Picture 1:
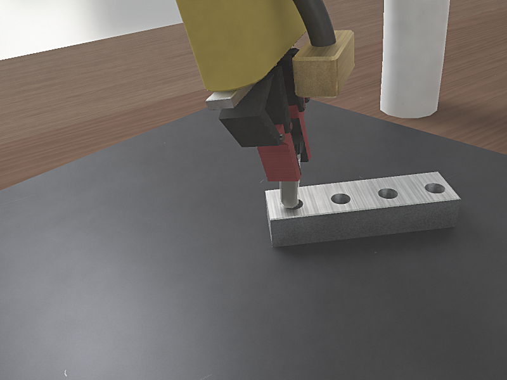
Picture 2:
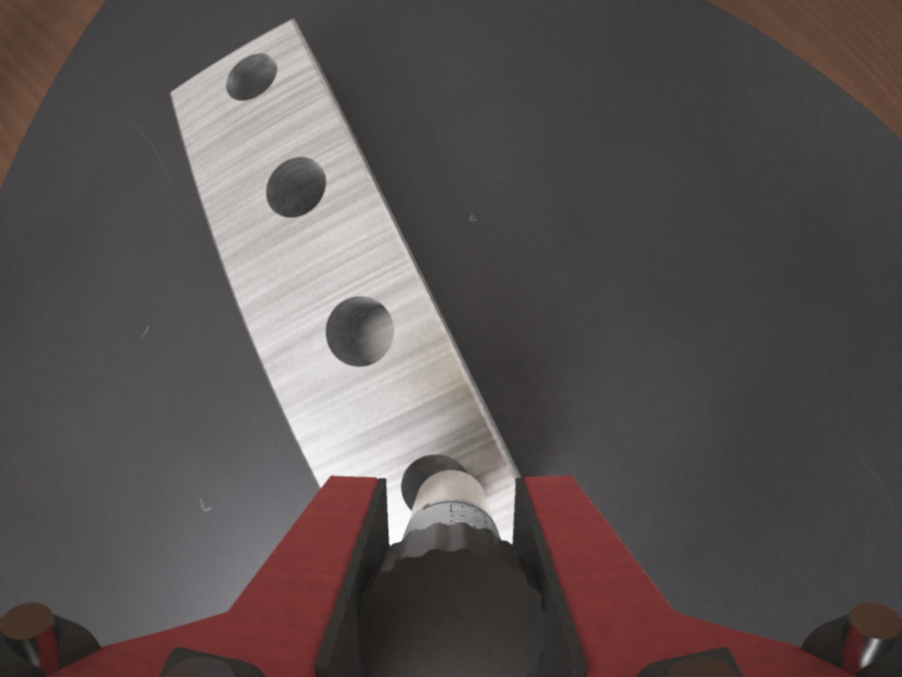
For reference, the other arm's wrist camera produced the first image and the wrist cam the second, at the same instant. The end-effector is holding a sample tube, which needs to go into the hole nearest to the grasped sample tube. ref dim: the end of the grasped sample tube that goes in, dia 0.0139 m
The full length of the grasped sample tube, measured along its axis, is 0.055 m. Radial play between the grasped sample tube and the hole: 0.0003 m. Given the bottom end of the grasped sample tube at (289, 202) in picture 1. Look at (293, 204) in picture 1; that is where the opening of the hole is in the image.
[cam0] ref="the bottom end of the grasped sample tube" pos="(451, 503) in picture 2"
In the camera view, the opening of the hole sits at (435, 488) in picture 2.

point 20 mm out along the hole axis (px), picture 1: (292, 181)
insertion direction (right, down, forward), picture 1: [0.09, 0.84, 0.54]
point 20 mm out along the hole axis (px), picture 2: (425, 520)
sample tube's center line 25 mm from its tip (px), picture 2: (451, 540)
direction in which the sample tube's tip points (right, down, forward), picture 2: [0.00, 0.12, 0.99]
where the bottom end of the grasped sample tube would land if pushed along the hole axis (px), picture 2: (452, 499)
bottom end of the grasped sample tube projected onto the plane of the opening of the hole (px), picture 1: (289, 206)

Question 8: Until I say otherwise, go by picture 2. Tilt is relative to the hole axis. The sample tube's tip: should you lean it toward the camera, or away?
toward

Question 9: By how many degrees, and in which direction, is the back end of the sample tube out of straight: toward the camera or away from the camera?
5°, toward the camera

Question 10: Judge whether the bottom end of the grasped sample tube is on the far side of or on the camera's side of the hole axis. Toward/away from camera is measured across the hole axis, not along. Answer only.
far side

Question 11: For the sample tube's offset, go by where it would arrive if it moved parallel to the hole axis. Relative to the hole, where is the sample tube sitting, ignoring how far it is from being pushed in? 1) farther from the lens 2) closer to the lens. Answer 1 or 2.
1

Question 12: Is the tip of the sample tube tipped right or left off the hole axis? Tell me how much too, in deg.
2° left
